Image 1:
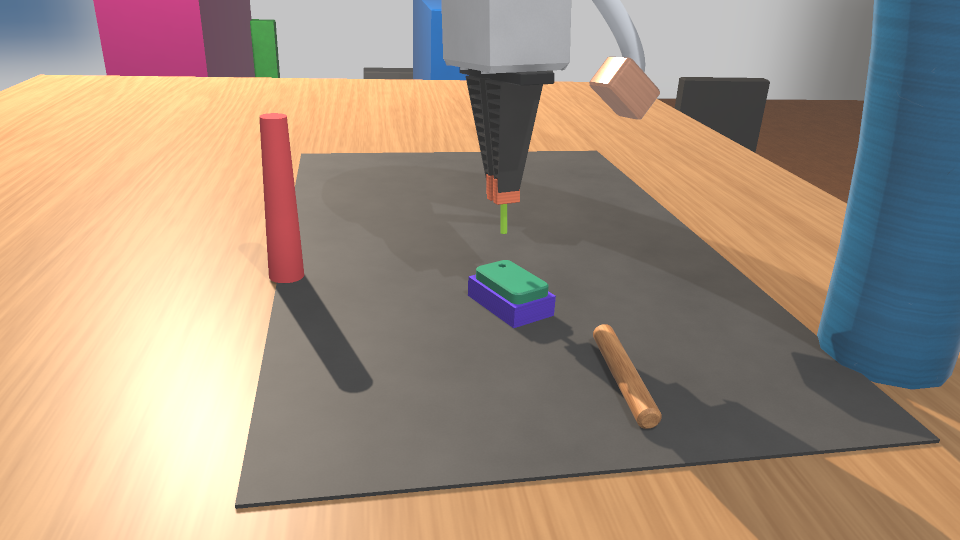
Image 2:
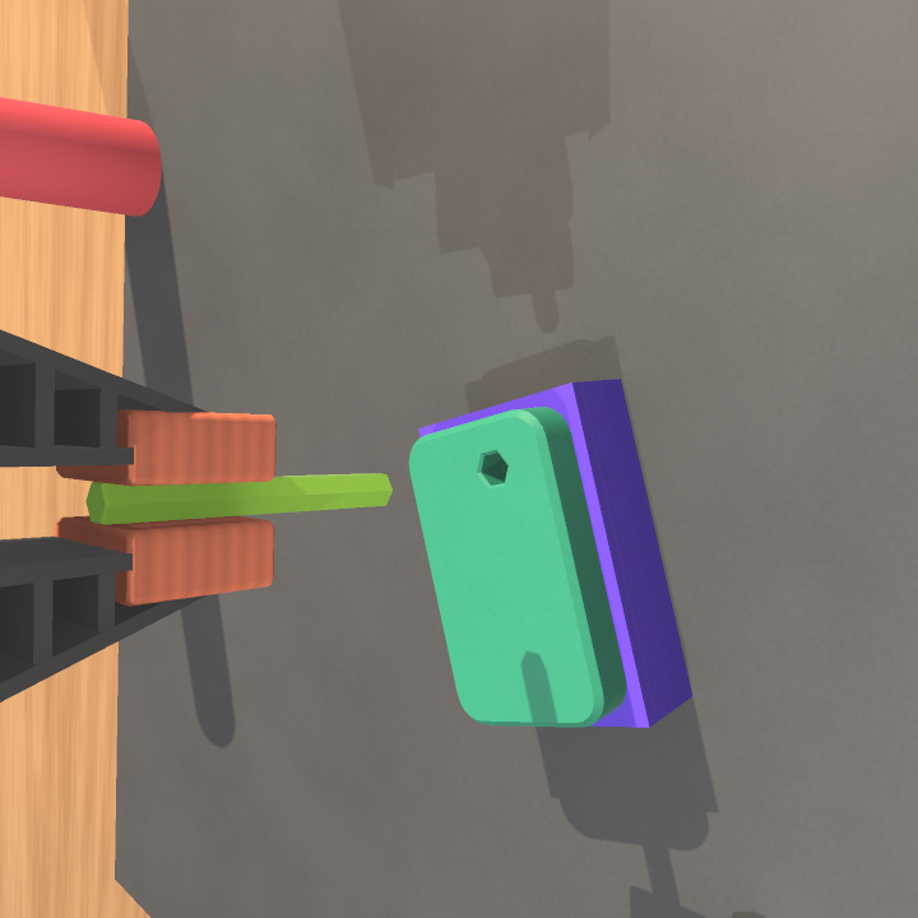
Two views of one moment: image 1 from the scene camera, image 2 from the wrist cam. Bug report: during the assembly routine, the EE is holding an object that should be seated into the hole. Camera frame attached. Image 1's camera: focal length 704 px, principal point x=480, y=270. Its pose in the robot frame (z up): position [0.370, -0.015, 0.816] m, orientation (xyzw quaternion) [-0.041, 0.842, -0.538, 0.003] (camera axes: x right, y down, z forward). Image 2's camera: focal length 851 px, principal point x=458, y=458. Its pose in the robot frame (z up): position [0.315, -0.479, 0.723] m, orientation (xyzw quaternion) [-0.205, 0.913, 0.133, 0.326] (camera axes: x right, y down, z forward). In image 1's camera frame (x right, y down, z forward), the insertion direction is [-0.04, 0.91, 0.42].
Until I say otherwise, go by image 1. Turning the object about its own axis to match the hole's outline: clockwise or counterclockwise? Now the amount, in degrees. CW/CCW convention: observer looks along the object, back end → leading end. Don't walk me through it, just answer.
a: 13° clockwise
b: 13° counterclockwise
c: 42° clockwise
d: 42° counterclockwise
b
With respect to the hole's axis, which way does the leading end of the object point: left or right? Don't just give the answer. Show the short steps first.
Leading end at x=504, y=233
10 mm back along its center line: x=503, y=218
If it were straight, that would be at x=504, y=218
The difference has a component of 0.9 px left
At about 1.58 px/mm, that's 0.9 / 1.58 = 0.6 mm
Its back end leans asin(0.6 / 10) = 3° that way, so its leading end points right
So: Right
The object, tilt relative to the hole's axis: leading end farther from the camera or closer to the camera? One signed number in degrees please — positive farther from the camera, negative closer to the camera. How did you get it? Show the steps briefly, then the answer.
Leading end at x=504, y=233
10 mm back along its center line: x=503, y=218
If it were straight, that would be at x=504, y=218
The difference has a component of 0.5 px farther from the camera
At about 0.56 px/mm, that's 0.5 / 0.56 = 0.9 mm
Its back end leans asin(0.9 / 10) = 5° that way, so its leading end points closer to the camera
So: -5
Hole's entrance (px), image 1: x=502, y=265
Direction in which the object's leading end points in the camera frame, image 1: [0.02, 0.94, 0.34]
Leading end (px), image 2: x=381, y=489
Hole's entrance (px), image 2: x=492, y=469
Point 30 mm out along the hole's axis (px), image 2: x=337, y=498
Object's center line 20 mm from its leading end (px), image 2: x=247, y=495
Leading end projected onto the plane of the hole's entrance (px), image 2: x=491, y=468
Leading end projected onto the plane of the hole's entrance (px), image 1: x=502, y=265
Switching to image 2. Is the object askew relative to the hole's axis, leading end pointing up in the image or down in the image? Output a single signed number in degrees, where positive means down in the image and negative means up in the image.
6
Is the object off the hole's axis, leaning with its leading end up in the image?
No
